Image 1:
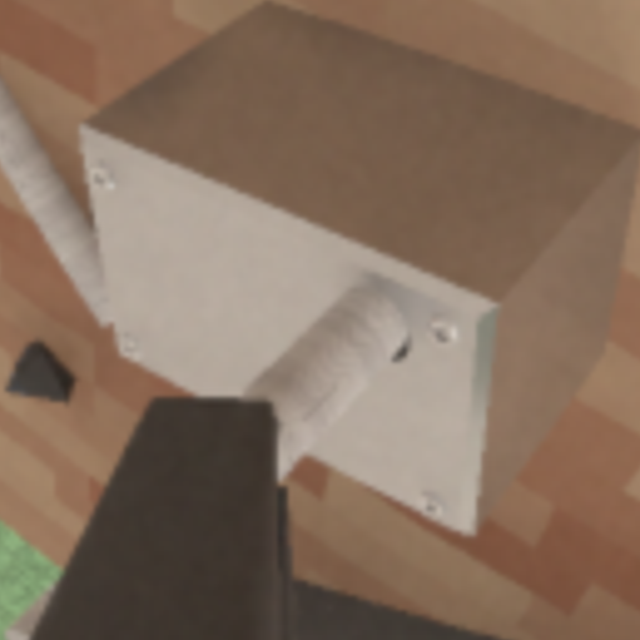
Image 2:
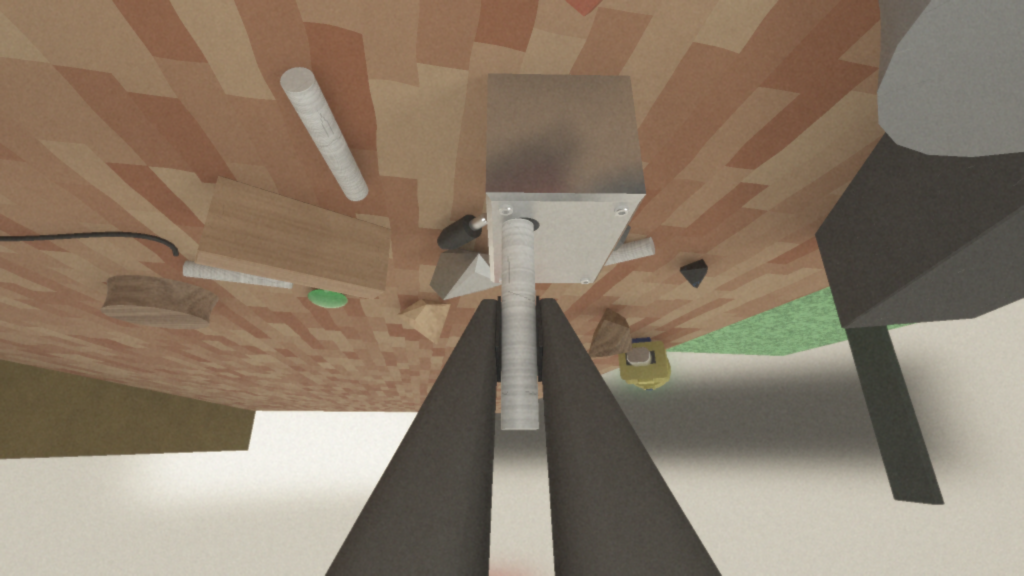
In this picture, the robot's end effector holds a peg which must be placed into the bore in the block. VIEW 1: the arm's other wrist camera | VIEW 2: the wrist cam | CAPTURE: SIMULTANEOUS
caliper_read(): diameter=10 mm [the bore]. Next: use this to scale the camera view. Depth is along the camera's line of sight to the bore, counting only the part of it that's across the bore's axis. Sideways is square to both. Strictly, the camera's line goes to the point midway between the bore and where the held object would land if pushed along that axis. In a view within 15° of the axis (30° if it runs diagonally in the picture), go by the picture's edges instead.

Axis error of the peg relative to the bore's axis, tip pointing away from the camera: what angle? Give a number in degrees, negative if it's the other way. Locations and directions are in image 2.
0.0
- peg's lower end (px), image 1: (372, 319)
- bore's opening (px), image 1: (375, 330)
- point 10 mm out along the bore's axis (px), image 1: (329, 378)
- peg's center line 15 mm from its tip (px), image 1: (300, 394)
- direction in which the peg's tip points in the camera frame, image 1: [0.52, -0.56, 0.65]
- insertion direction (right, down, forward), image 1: [0.52, -0.56, 0.65]
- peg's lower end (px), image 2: (517, 226)
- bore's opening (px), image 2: (523, 225)
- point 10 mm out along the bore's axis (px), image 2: (523, 255)
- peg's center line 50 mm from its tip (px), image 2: (519, 393)
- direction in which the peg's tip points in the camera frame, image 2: [-0.01, -0.94, 0.35]
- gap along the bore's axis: 0 mm
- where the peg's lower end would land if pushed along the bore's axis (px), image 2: (517, 226)
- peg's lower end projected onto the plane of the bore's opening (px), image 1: (373, 318)
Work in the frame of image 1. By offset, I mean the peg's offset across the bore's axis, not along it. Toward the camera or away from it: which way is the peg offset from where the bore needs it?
Toward
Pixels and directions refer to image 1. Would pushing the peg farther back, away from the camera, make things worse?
No
